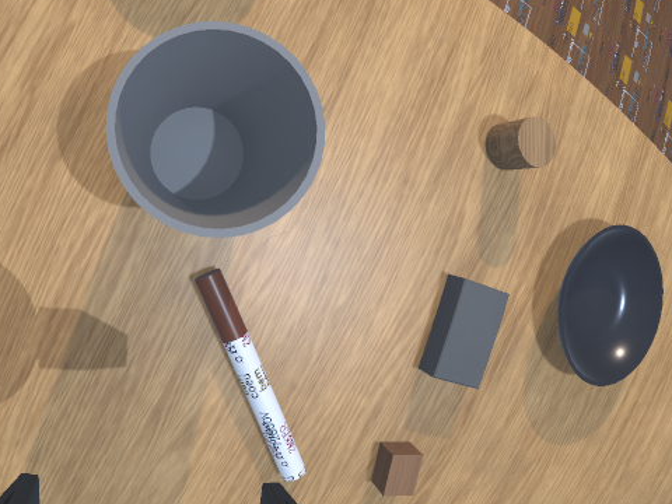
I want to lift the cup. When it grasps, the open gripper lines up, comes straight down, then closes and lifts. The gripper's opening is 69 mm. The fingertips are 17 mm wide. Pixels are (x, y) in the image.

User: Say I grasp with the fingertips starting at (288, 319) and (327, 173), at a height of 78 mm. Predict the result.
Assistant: The fingers miss it, and close on air.
